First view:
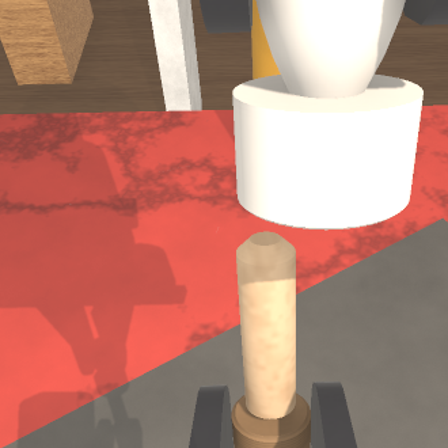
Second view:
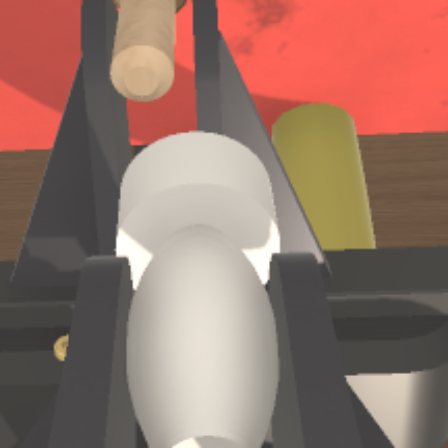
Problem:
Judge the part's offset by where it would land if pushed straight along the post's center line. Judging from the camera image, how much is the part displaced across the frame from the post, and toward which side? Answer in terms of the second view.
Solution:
6.5 mm toward the right
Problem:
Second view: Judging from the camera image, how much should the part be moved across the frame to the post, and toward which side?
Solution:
6.5 mm toward the left
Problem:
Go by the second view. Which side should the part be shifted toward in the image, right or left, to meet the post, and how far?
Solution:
Left, 6.5 mm
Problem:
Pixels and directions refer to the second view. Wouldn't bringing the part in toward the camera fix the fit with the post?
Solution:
Yes
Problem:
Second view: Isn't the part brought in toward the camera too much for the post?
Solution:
No
